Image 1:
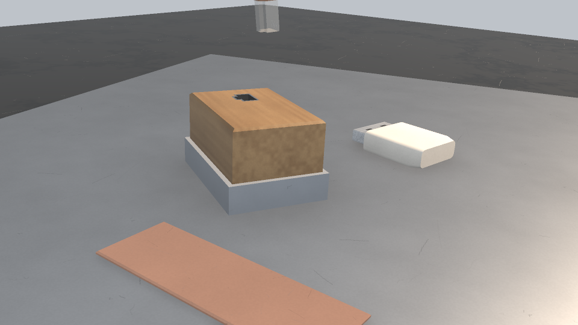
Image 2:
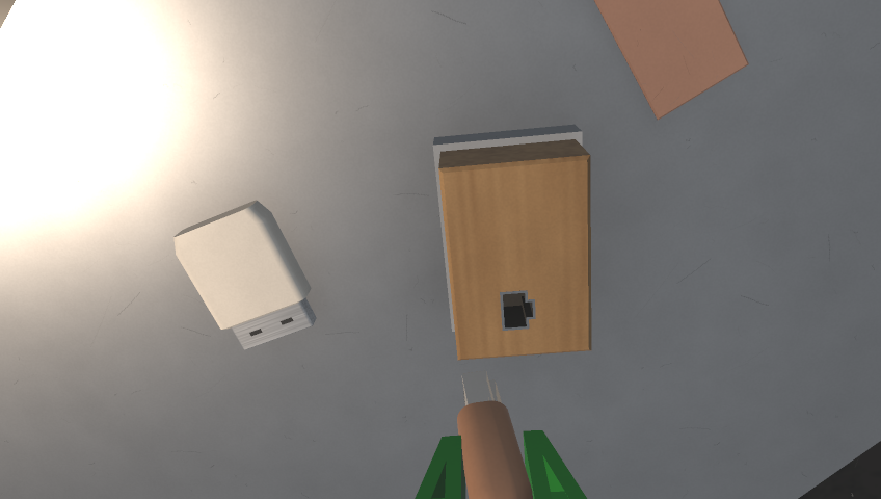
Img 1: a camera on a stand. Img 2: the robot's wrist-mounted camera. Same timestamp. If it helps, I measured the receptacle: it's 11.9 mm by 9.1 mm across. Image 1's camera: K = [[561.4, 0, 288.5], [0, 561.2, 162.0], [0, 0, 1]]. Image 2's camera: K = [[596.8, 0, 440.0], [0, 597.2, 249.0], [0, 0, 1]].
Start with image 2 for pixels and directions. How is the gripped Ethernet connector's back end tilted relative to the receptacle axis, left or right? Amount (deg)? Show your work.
Tip at [475, 389]
30 mm back along its center line: [493, 467]
If it were straight, that would be at [479, 467]
The difference has a component of 13.8 px right
At about 4.46 px/mm, that's 13.8 / 4.46 = 3.1 mm
Its back end leans asin(3.1 / 30) = 6° that way, so its tip points left
Final answer: 6 degrees right
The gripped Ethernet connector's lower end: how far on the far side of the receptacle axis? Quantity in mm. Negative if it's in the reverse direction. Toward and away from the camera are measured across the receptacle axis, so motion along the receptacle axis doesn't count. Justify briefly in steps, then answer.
Image 2: tip at [475, 389], receptacle at [514, 310]
Image 1: tip at [268, 30], receptacle at [246, 97]
Let g be the gap along the axis, d the offset away from image 2's camera, and s the offset to the right in image 2
s ≈ -14.1 mm
In image 2 it looks 19.0 mm out along the axis: 0.47 g + 0.88 d + 0.07 s = 19.0
In image 1 it looks 33.4 mm out along the axis: 0.97 g + 0.23 d - 0.1 s = 33.4
Solving: g = 31.6 mm, d = 5.8 mm
Final answer: 5.8
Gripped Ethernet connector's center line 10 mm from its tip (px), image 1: [267, 9]
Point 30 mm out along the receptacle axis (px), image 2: [524, 362]
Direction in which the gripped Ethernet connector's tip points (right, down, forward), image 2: [-0.08, -0.36, 0.93]
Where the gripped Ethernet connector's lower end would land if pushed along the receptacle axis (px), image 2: [472, 332]
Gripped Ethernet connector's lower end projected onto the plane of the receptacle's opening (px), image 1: [266, 92]
